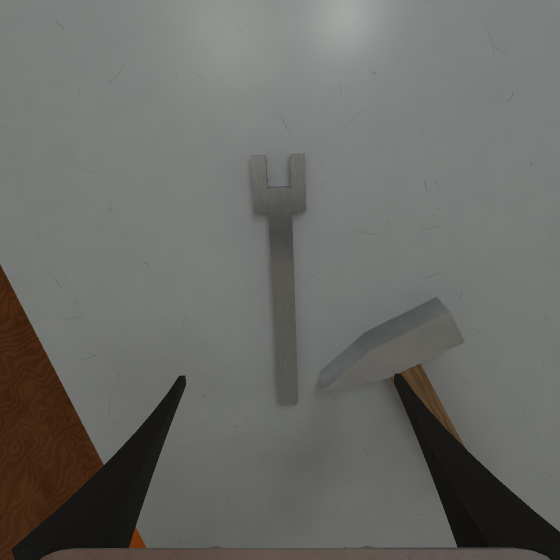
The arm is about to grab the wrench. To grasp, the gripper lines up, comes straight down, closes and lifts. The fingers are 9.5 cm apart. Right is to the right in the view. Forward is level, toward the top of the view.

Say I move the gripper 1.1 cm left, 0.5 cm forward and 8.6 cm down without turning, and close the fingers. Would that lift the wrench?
No.

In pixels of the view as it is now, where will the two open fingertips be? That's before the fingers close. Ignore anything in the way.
[199, 298] and [345, 297]
